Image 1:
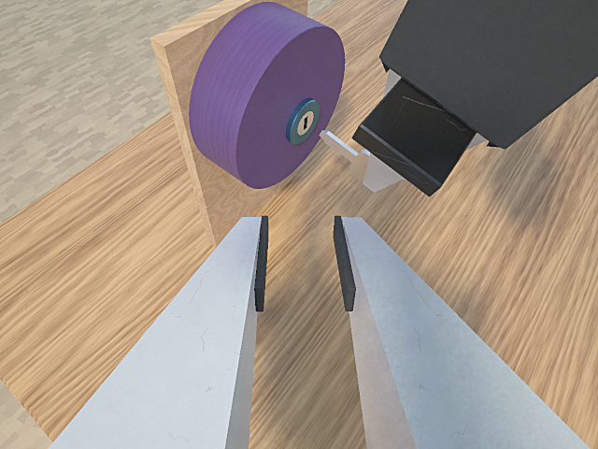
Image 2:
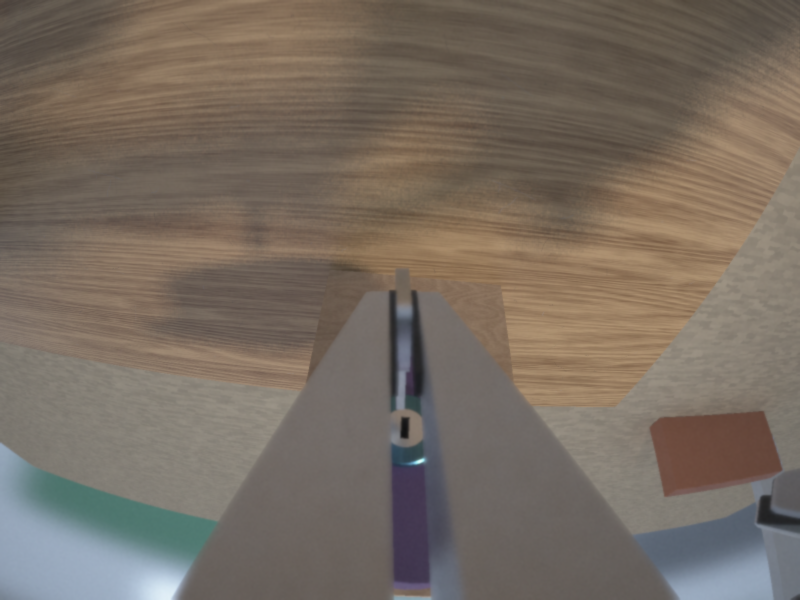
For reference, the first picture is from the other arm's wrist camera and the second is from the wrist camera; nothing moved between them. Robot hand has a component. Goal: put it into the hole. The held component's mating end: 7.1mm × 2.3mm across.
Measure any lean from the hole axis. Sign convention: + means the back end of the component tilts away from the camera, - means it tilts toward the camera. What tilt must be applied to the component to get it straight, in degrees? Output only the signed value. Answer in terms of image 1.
-13

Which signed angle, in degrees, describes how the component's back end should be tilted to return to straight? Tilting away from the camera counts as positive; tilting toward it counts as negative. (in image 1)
-13°

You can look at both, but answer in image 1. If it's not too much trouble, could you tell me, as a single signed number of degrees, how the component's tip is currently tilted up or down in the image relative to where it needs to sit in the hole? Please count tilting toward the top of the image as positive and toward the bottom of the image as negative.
+7°

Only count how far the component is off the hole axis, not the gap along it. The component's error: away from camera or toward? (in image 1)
Away from the camera.
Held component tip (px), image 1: (320, 132)
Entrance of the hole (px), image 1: (305, 123)
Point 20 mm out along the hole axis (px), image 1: (337, 141)
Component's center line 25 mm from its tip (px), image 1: (359, 162)
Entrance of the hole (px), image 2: (404, 427)
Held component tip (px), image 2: (399, 407)
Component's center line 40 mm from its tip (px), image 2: (403, 294)
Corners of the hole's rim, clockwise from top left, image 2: (400, 416), (409, 417), (408, 439), (399, 438)
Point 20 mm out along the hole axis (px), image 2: (411, 397)
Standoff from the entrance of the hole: 8.4 mm
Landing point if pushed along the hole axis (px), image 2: (397, 419)
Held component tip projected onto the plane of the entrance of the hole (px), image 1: (308, 125)

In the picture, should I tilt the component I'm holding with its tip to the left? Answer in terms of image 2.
Yes

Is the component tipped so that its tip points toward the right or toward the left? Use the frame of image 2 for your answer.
Its tip points toward the right.
